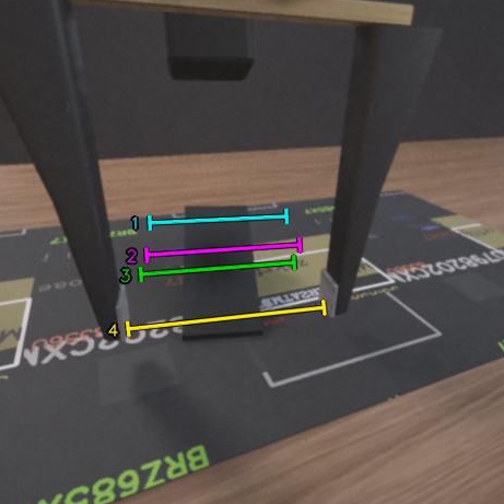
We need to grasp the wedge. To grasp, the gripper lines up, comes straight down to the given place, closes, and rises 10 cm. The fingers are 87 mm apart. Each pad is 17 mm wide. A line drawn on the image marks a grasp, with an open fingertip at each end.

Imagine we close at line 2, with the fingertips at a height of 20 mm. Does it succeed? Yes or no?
Yes
